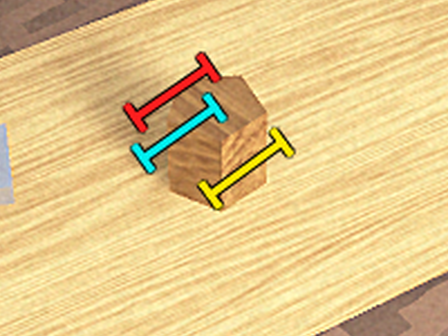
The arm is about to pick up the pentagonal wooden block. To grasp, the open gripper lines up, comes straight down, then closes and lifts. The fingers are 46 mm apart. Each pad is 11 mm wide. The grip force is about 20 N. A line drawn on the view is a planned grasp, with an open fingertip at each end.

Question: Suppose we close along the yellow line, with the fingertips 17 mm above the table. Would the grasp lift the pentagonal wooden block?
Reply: Yes.
